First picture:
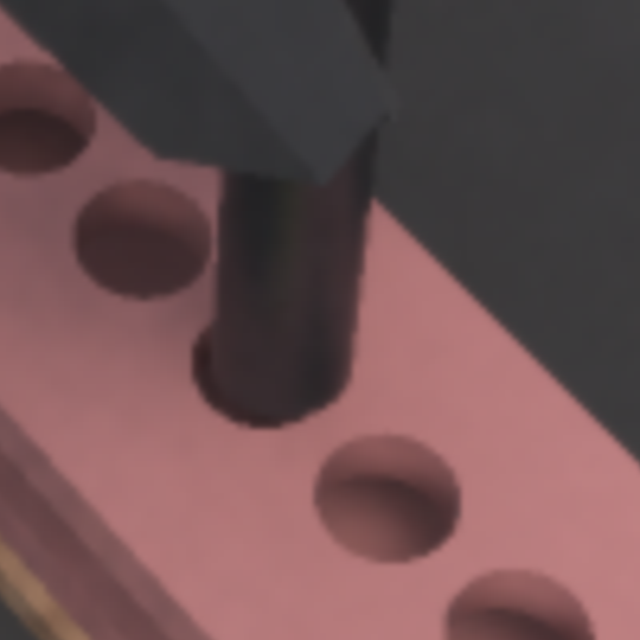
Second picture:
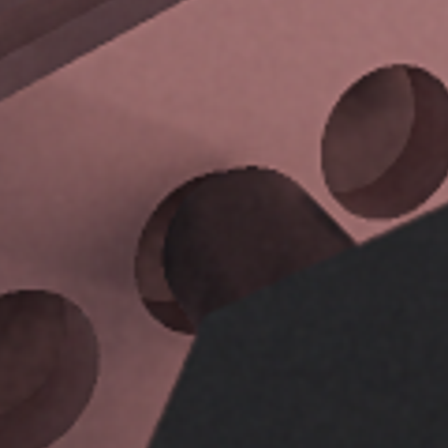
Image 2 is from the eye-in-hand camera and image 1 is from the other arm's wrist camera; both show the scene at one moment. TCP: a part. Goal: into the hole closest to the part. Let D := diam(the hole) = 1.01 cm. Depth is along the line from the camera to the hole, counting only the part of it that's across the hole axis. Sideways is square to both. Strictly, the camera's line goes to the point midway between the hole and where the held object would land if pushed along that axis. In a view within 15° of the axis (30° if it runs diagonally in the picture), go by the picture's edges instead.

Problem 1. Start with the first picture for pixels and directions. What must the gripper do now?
Tilt the part's rear end 3° right and 7° to the near side, pivoting on its tip. Move the part 1 mm left and 1 mm to the far side. Then slide it straight in.
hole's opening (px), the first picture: [262, 365]
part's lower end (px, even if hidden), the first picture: [280, 373]
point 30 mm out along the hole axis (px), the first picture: [303, 124]
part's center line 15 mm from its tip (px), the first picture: [291, 235]
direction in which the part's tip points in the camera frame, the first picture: [0.04, 0.59, 0.81]
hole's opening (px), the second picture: [213, 253]
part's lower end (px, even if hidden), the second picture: [236, 239]
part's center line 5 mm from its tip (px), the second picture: [259, 267]
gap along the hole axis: 1 mm
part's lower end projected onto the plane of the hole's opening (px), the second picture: [232, 236]
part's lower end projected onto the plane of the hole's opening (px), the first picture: [279, 378]
